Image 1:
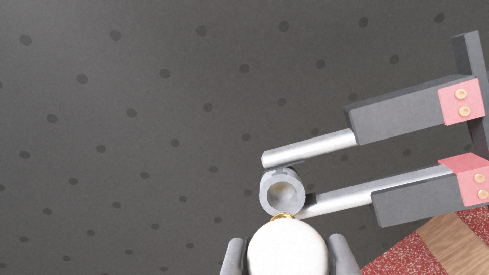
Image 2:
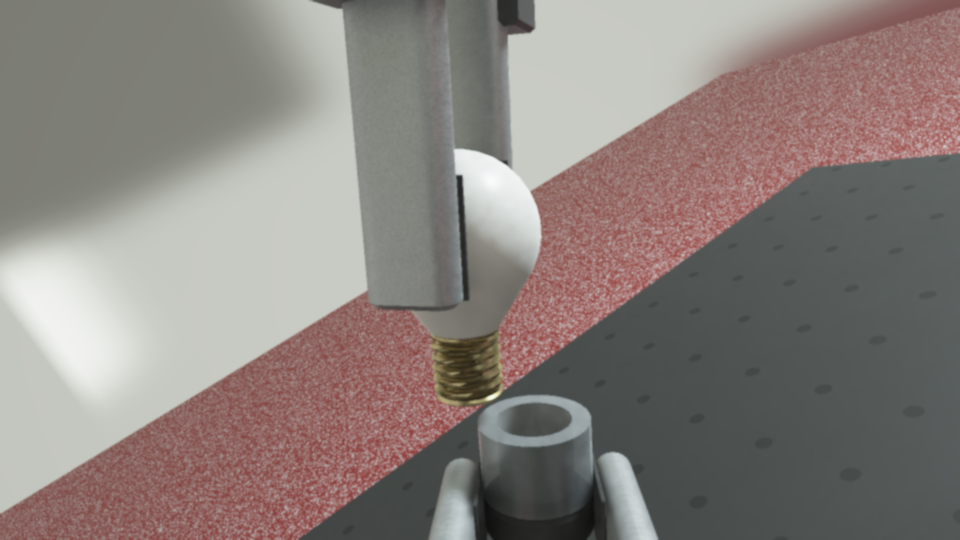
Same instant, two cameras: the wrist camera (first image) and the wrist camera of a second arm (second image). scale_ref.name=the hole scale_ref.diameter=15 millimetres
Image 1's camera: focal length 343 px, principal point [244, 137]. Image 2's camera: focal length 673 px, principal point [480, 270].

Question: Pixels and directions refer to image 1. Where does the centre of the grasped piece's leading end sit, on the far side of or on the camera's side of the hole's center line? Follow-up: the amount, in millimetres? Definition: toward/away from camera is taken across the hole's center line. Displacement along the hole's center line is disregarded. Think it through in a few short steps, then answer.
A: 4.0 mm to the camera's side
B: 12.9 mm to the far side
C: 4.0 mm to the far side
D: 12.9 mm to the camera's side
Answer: Image 1: leading end at [283, 225], hole at [282, 196]
Image 2: leading end at [469, 393], hole at [533, 418]
Let g be the gap along the axis, d the offset away from image 1's camera, and s the offset to the right in image 1
s ≈ -0.8 mm
In image 1 it looks 13.7 mm out along the axis: 0.33 g + 0.94 d + 0.01 s = 13.7
In image 2 it looks 5.6 mm out along the axis: 0.9 g + 0.08 d - 0.43 s = 5.6
Solving: g = 4.7 mm, d = 12.9 mm
Answer: B

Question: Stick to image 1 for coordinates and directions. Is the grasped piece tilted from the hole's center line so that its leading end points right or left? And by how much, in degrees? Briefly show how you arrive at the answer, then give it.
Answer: Leading end at [283, 225]
30 mm back along its center line: [287, 257]
If it were straight, that would be at [287, 257]
The difference has a component of 0.0 px left
At about 2.57 px/mm, that's 0.0 / 2.57 = 0.0 mm
Its back end leans asin(0.0 / 30) = 0° that way
Answer: 0°
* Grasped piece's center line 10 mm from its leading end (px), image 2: [465, 345]
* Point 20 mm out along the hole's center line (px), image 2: [528, 321]
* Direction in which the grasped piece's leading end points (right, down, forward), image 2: [0.07, 0.97, 0.23]
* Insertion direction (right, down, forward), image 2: [0.07, 0.97, 0.23]
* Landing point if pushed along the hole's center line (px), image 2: [471, 414]
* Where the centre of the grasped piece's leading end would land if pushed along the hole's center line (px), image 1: [283, 221]
